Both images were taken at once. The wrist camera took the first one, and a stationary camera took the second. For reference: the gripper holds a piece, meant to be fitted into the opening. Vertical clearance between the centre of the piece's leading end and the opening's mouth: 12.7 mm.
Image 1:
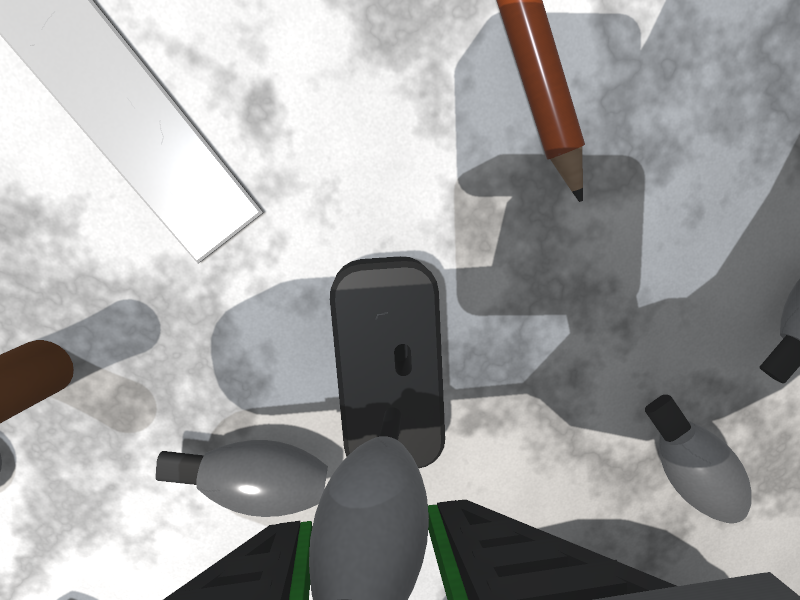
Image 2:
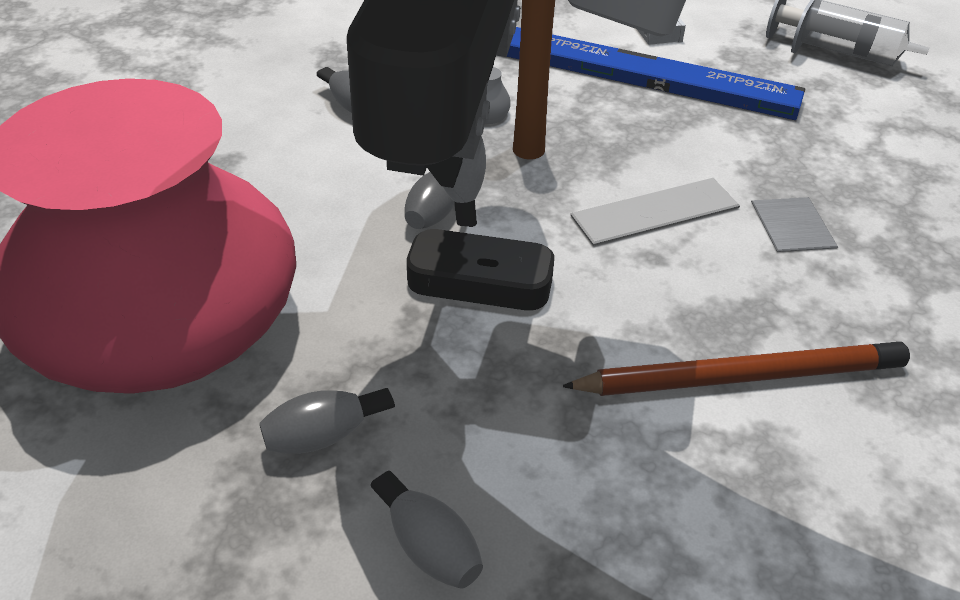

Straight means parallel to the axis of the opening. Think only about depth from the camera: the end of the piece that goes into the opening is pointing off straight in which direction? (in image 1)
Toward the camera

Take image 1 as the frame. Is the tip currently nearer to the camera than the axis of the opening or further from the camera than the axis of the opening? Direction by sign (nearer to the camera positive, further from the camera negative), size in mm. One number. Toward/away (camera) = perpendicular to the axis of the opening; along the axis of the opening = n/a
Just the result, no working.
-7.7

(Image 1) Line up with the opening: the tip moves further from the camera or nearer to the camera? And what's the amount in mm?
Nearer, 7.7 mm

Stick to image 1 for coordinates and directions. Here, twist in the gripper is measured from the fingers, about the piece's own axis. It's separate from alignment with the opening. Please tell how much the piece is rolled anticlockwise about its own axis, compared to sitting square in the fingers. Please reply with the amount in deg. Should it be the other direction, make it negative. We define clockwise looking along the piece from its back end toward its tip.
-9

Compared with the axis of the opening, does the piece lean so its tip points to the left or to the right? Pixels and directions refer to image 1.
Right

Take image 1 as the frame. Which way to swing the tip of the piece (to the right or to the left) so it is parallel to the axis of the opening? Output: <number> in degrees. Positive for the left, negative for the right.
+12

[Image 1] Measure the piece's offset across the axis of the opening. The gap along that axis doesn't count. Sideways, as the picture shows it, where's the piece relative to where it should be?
Too far left

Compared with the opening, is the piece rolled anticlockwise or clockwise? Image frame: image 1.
Clockwise

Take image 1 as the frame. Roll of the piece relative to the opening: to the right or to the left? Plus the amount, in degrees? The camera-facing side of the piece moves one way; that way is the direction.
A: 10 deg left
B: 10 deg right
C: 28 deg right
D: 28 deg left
B
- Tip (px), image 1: (392, 421)
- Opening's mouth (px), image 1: (403, 360)
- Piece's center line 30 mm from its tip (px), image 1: (365, 555)
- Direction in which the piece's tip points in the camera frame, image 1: [0.12, -0.35, 0.93]
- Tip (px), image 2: (466, 224)
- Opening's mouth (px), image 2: (487, 262)
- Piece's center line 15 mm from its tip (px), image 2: (462, 183)
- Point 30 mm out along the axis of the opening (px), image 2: (489, 193)
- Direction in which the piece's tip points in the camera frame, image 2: [0.09, 0.85, 0.52]
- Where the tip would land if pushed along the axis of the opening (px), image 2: (466, 252)
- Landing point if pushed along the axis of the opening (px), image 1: (388, 395)
